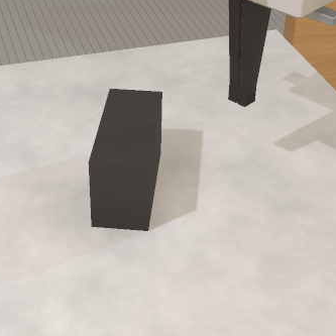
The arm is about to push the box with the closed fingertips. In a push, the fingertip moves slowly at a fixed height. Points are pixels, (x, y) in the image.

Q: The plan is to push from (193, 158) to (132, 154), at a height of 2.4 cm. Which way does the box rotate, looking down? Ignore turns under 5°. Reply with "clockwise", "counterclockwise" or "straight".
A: counterclockwise
